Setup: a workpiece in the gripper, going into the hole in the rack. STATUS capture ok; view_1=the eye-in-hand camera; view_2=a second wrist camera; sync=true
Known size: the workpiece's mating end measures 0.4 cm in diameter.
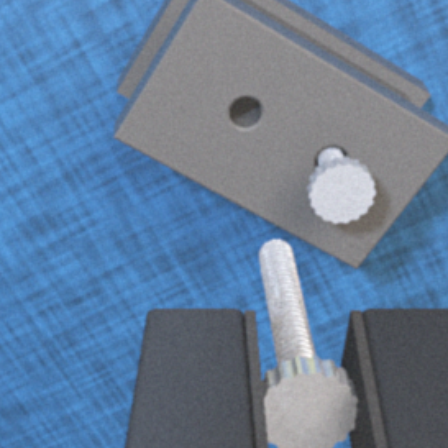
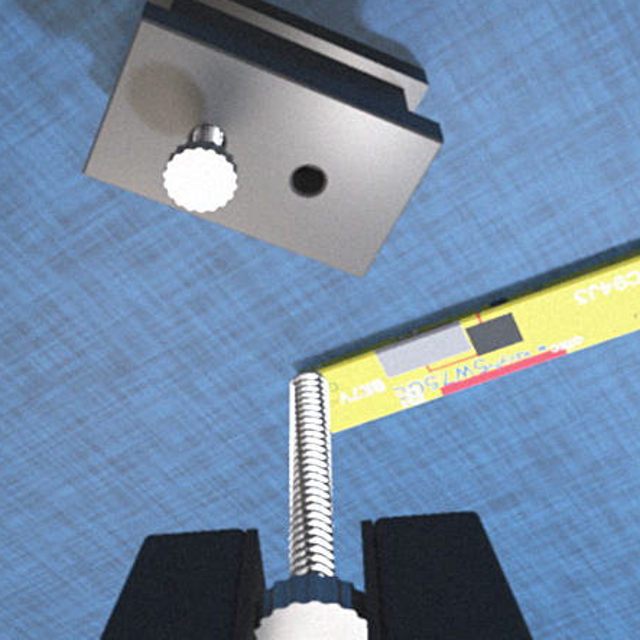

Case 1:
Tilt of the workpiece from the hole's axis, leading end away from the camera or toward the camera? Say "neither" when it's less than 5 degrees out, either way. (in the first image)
neither
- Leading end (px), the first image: (275, 253)
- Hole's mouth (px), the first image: (245, 113)
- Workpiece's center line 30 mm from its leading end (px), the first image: (306, 408)
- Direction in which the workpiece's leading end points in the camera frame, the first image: [0.00, -0.53, 0.85]
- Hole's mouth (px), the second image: (308, 181)
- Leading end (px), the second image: (309, 383)
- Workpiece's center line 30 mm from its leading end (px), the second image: (312, 628)
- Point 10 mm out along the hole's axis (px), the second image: (308, 217)
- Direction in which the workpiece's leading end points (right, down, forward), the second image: [0.00, -0.54, 0.84]
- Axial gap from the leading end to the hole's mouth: 43.8 mm
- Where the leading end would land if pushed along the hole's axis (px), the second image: (306, 182)
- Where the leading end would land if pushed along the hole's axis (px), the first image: (247, 112)
